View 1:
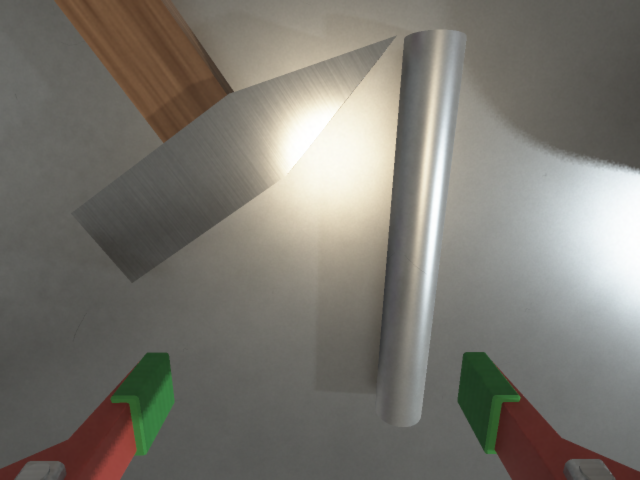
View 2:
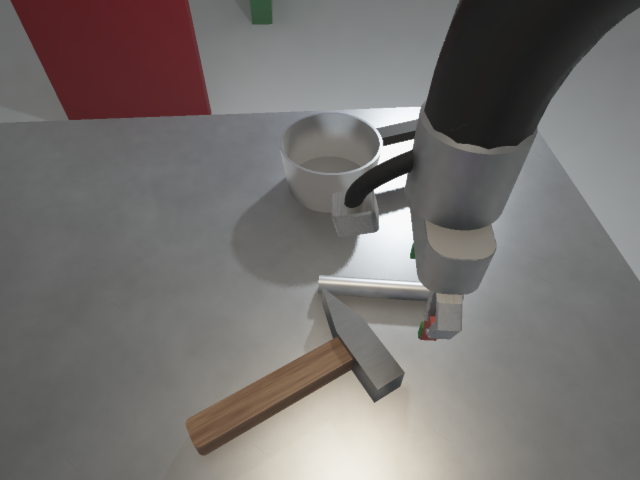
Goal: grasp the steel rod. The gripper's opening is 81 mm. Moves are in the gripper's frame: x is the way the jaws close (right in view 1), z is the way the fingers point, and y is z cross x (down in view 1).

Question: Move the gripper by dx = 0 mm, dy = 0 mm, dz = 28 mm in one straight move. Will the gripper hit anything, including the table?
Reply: No

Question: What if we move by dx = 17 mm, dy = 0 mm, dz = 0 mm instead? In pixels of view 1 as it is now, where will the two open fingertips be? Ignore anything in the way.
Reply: (234, 377) and (520, 377)

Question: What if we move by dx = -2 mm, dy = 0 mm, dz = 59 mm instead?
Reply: (218, 292) and (403, 292)

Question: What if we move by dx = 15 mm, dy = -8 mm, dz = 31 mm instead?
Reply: (245, 304) and (470, 304)

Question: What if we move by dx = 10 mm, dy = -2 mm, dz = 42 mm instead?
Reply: (238, 306) and (444, 306)

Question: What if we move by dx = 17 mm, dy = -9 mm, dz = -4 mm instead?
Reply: (228, 357) and (534, 356)

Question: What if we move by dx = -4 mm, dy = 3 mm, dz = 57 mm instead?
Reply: (213, 301) and (400, 301)

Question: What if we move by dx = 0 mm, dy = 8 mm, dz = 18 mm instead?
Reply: (195, 364) and (437, 364)

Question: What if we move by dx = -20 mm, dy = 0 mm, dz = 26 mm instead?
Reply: (142, 330) and (373, 330)
